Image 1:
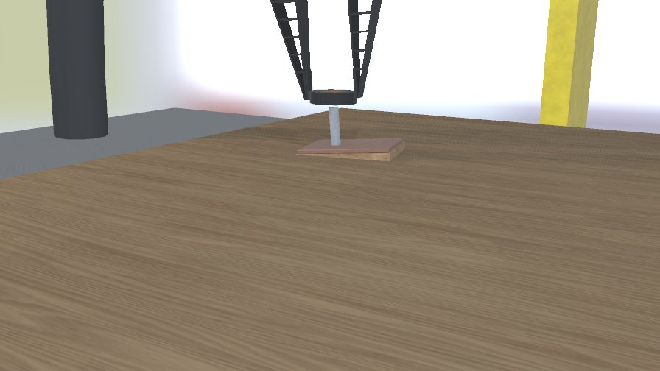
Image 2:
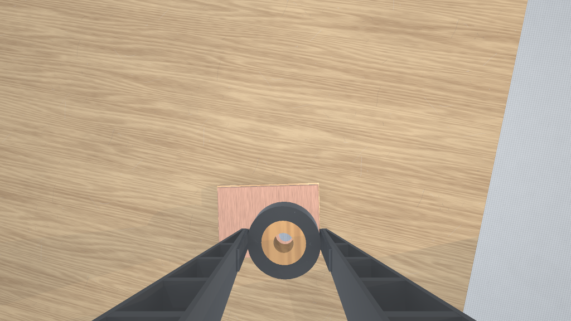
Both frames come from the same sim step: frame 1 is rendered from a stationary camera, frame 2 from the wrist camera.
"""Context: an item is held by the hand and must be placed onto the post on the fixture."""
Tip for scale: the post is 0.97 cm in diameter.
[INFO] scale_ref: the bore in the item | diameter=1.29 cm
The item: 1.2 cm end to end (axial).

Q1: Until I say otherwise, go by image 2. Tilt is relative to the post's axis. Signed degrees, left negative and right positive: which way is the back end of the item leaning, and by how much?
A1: -4°
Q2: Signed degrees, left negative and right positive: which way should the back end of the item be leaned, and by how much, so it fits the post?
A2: +4°
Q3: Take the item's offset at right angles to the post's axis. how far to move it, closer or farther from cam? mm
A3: farther, 1.6 mm
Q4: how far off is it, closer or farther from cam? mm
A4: closer, 1.6 mm
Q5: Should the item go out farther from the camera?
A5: Yes
